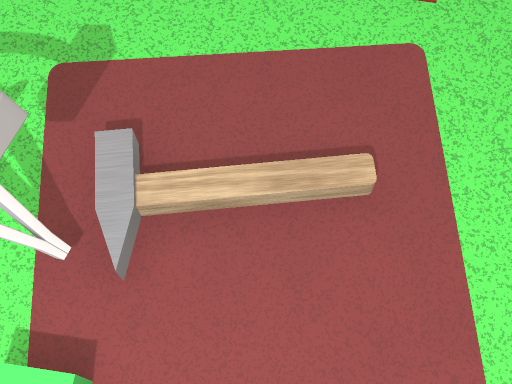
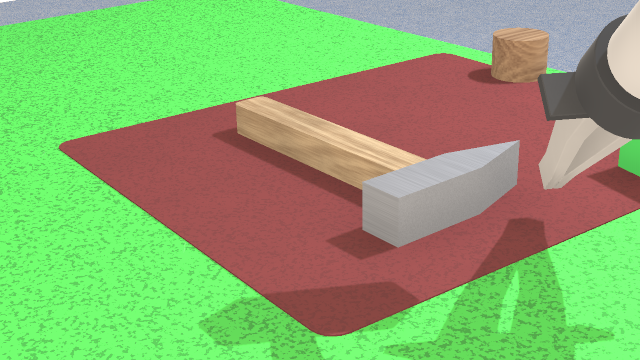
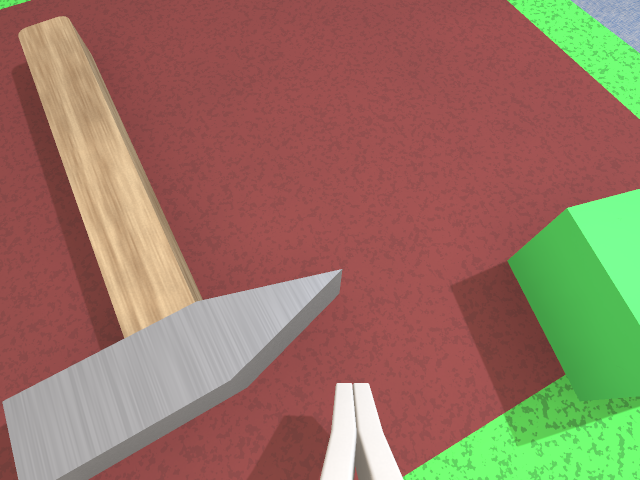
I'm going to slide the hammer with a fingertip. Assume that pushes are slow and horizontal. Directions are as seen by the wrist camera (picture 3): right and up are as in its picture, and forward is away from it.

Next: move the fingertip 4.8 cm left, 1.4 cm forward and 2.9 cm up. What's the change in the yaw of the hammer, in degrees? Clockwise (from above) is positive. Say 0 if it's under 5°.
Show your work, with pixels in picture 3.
The push goes from (351, 402) to (225, 310).
In picture 3, it goes mostly left.
The center of mass is at (165, 347). Projected to the push's height, it's at (156, 342).
The push's line passes above the center of mass.
Pushing left, above the center of mass, turns it counterclockwise.
Answer: -21
